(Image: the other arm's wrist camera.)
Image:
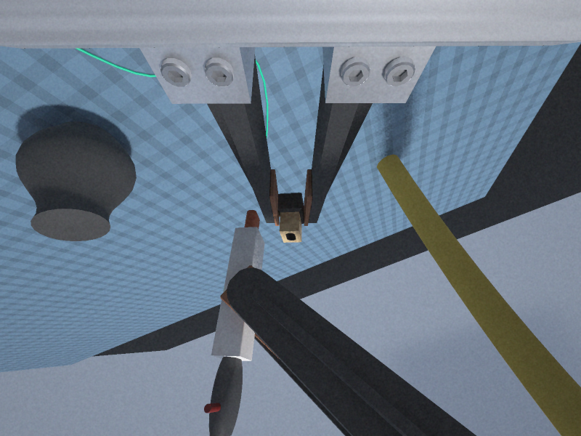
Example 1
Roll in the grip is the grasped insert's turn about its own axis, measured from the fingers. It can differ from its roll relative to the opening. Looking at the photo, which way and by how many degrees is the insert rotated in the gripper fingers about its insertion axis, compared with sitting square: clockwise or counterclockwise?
counterclockwise, 16°
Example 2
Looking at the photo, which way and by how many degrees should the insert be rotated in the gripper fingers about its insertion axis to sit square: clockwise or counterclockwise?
clockwise, 16°
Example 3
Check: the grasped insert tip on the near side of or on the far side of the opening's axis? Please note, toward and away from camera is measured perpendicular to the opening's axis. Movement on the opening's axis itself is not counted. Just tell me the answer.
Near side
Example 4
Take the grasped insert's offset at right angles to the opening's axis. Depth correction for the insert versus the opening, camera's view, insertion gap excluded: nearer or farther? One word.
farther
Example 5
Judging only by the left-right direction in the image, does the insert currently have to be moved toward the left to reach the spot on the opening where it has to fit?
No
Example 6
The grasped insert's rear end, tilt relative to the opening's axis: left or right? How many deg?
1 deg left
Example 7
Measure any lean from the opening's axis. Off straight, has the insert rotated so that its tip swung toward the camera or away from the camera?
Away from the camera
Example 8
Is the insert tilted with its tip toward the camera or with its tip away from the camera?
It's tilted 6° with its tip away from the camera.
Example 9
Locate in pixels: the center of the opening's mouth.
(290, 236)
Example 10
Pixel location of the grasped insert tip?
(253, 215)
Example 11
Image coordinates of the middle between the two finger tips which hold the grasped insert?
(236, 287)
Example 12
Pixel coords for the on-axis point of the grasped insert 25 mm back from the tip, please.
(245, 269)
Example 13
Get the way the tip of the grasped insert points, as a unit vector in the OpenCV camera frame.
[0.04, -0.83, 0.56]
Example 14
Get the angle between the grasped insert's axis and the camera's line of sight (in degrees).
56
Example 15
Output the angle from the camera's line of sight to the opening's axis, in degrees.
66
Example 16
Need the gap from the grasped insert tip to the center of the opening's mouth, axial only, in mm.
4
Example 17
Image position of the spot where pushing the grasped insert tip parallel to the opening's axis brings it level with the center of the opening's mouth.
(254, 208)
